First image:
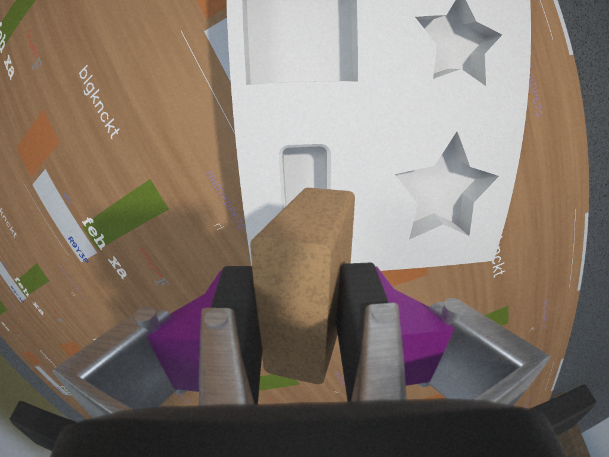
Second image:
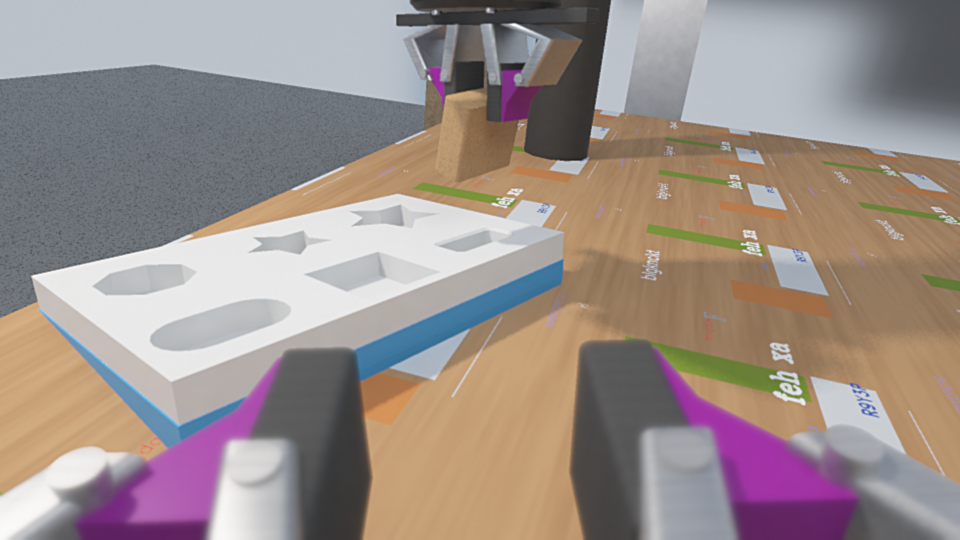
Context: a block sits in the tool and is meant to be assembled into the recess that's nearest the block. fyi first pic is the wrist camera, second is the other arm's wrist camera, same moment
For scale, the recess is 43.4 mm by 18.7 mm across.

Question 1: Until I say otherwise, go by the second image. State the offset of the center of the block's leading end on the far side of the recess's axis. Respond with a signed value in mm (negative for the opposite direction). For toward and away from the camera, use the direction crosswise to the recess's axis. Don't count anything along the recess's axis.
6.5
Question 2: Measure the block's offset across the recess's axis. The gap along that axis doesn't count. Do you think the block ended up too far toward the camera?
No
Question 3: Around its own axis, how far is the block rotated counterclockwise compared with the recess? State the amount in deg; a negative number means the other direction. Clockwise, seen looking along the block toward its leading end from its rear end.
-1
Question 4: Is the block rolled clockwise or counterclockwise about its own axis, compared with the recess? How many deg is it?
1° clockwise
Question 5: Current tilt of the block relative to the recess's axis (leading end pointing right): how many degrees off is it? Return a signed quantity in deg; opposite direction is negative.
-9
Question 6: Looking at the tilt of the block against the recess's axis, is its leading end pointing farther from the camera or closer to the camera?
Farther
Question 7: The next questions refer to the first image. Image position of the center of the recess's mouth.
[306, 196]
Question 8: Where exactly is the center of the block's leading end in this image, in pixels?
[326, 249]
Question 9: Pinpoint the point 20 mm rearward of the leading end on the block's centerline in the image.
[311, 281]
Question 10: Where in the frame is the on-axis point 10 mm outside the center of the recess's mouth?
[306, 205]
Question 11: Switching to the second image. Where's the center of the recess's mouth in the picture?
[475, 238]
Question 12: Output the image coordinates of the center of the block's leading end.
[473, 167]
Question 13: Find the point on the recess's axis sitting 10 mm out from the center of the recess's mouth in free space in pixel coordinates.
[475, 220]
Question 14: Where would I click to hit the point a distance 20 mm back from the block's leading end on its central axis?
[479, 131]
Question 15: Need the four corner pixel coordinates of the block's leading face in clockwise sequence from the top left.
[433, 169], [488, 152], [510, 165], [456, 183]
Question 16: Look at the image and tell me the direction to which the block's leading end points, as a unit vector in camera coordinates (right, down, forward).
[-0.17, 0.80, 0.58]
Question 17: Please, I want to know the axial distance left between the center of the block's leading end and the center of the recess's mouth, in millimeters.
37.1
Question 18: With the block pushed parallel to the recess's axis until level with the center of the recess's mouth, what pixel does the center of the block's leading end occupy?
[472, 235]
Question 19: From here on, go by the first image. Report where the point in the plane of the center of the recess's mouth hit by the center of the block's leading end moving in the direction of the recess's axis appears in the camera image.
[318, 204]
